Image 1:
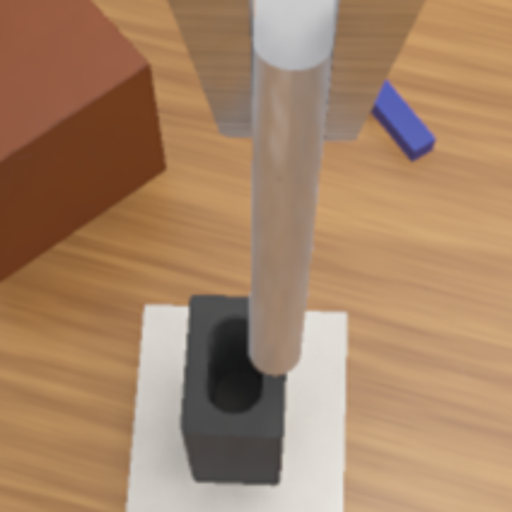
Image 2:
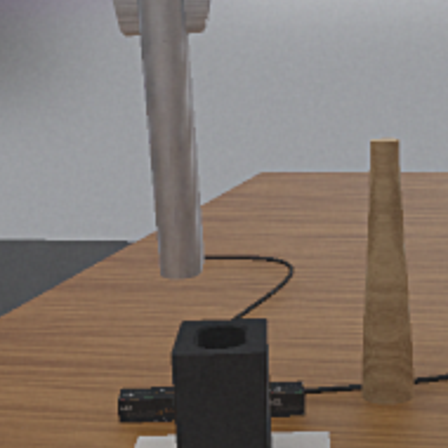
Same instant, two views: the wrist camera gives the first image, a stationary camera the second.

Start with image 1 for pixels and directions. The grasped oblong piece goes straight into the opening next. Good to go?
Not yet. Tilt the grasped oblong piece's top 7 degrees toward the viewer, pivoting on its tip. Move the grasped oblong piece 9.5 mm to the left. Then push it straight in.
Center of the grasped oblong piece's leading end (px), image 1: (276, 329)
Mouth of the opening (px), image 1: (235, 363)
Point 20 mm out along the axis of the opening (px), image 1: (233, 327)
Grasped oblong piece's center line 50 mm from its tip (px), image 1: (285, 173)
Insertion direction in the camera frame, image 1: [0.00, 0.29, 0.96]
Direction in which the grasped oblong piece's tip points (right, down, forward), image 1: [-0.02, 0.40, 0.92]
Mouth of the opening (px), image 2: (221, 335)
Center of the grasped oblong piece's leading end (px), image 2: (182, 265)
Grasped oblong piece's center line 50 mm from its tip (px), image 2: (168, 80)
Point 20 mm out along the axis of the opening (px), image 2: (217, 264)
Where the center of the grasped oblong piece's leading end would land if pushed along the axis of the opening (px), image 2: (186, 336)
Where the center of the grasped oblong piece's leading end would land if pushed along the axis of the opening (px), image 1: (275, 366)
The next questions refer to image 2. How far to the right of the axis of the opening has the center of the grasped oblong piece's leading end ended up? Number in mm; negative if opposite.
-9.4
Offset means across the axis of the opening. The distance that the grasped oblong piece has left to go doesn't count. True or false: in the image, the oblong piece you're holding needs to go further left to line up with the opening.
False
